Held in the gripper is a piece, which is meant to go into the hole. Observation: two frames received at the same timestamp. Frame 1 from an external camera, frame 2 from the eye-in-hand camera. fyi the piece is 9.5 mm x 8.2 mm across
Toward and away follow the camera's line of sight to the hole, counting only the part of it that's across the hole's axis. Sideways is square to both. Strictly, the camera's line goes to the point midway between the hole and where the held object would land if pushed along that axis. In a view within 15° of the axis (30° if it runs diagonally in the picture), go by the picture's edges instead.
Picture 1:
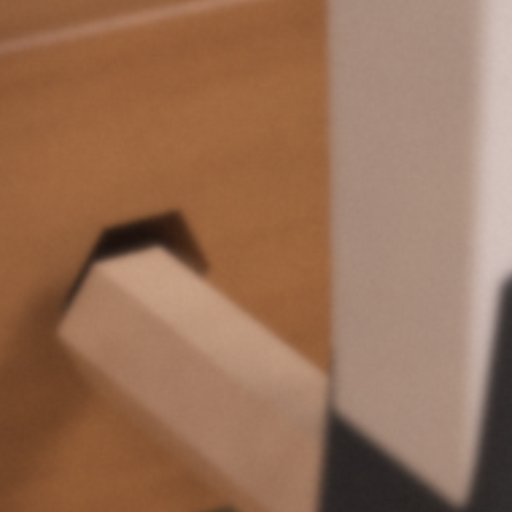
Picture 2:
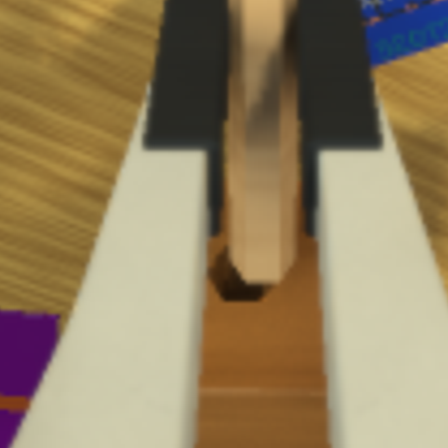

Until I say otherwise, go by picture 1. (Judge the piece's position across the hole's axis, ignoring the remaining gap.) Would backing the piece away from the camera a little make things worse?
No
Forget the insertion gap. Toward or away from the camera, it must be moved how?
Away from the camera
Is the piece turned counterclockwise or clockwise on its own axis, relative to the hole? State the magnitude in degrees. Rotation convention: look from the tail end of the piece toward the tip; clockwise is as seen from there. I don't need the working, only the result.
1° counterclockwise
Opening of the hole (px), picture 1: [136, 288]
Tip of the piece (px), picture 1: [121, 313]
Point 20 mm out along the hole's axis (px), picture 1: [329, 436]
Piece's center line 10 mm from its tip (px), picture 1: [214, 388]
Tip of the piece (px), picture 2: [262, 260]
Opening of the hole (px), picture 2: [243, 272]
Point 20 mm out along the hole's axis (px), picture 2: [241, 167]
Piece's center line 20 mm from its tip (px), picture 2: [262, 153]
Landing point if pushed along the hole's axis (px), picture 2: [262, 273]
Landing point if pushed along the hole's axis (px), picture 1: [97, 295]
